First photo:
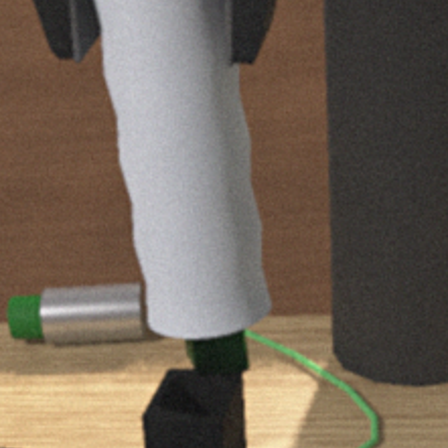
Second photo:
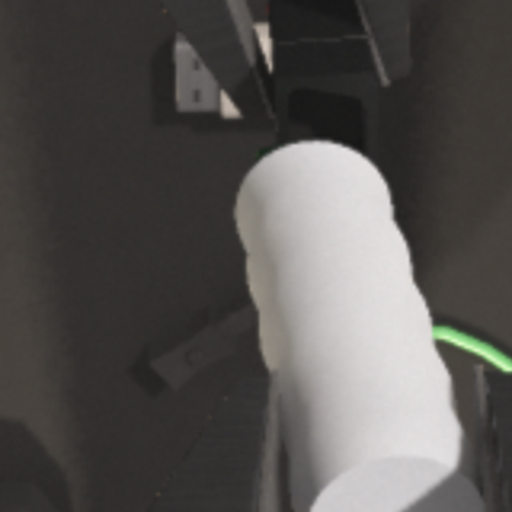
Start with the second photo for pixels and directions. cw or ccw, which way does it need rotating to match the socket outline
cw
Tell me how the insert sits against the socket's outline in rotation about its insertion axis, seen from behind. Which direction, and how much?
Counterclockwise, 23 degrees
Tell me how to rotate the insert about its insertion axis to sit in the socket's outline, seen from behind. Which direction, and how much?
Clockwise, 23 degrees
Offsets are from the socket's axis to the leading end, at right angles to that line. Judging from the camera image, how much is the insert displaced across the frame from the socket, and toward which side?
3.8 mm toward the left
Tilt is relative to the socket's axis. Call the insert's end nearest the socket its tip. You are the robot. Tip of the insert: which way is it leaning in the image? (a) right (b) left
b
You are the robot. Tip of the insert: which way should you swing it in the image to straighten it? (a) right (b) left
a
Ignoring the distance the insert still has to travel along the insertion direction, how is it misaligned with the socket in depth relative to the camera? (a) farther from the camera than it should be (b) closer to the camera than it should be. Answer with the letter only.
a
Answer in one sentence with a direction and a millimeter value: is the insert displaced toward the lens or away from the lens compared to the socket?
It is displaced 2.5 mm away from the lens.
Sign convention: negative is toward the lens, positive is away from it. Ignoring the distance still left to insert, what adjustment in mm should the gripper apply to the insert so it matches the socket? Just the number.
-2.5
